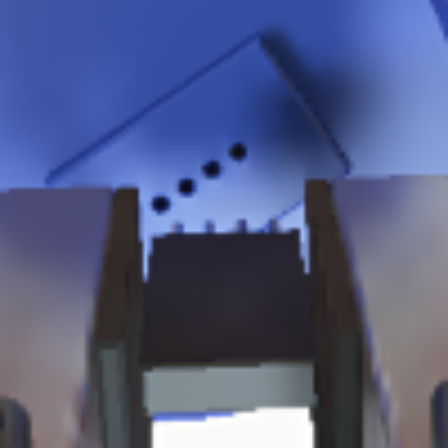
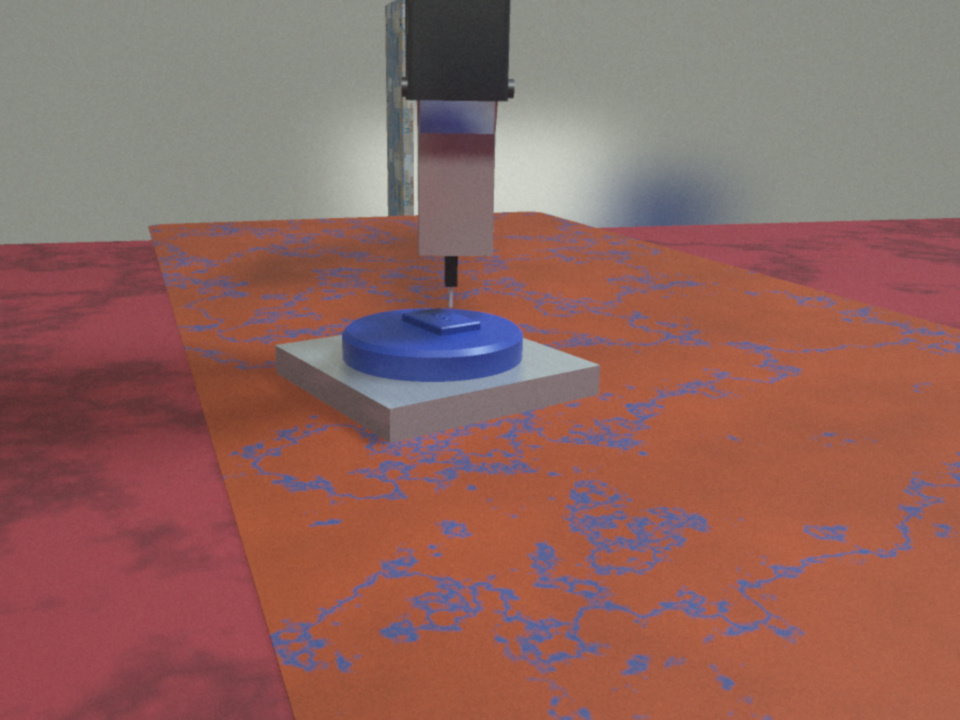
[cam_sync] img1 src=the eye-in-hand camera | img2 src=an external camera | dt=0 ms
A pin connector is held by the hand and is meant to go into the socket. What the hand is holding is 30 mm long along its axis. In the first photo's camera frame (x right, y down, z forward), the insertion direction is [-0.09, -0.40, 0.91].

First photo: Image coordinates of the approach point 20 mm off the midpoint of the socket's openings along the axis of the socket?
[200, 266]
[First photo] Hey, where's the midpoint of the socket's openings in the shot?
[199, 178]
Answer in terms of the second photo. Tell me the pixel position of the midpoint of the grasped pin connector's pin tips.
[450, 303]
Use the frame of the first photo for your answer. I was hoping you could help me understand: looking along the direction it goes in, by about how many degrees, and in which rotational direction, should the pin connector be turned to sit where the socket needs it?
33° counterclockwise
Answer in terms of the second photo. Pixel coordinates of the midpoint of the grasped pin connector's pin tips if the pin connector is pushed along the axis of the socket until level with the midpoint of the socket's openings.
[450, 315]
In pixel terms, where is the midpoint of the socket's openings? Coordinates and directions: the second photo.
[440, 317]
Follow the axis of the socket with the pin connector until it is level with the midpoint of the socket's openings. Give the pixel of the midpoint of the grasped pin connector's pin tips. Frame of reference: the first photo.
[224, 211]
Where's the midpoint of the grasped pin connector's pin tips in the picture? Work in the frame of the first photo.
[225, 225]
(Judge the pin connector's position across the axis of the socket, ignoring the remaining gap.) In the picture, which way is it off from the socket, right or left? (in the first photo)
right
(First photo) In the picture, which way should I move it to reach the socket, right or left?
left
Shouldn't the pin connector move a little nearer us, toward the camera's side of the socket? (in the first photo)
Yes
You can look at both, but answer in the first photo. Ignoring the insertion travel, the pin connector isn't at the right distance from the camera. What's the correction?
Bring it closer to the camera.
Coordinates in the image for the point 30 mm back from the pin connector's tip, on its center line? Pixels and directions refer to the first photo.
[230, 385]
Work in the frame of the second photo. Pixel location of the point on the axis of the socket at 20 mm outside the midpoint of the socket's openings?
[440, 247]
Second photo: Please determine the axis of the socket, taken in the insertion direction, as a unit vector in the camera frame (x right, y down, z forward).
[-0.01, 0.96, 0.29]
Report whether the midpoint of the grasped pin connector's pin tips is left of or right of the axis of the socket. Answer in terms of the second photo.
Right
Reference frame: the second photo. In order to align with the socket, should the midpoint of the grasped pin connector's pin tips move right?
No
